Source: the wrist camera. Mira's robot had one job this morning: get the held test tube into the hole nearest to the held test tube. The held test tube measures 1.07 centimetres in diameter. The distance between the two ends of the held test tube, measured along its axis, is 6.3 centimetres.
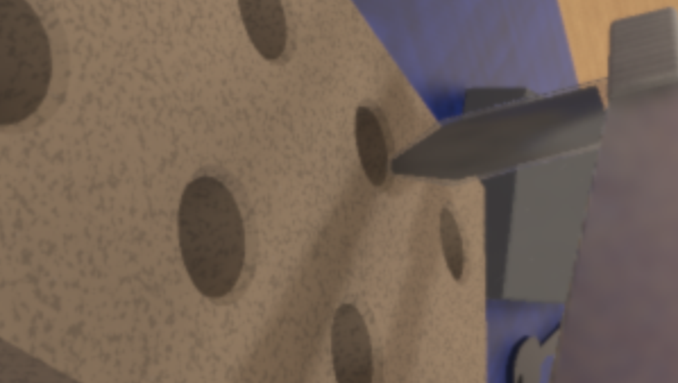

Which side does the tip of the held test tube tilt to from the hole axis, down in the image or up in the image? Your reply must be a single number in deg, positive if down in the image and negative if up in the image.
-1
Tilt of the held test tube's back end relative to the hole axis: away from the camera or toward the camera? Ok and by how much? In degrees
away, 2°
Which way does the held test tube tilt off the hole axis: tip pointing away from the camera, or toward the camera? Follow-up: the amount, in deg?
toward, 2°
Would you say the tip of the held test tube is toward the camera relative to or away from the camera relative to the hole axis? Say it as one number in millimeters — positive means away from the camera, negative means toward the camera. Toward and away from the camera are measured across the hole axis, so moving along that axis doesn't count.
-2.5
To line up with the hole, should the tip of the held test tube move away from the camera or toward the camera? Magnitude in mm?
away, 2.5 mm
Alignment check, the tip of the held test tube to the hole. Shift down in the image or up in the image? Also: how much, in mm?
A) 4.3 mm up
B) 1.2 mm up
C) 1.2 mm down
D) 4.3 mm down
A
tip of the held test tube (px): [389, 168]
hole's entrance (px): [376, 144]
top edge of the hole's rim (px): [367, 104]
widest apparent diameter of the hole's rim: 82 px
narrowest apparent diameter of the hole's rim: 33 px
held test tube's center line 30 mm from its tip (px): [569, 121]
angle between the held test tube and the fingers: 92°
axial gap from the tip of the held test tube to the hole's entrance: 2.2 mm
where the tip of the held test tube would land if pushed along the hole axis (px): [376, 171]
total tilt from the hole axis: 2°
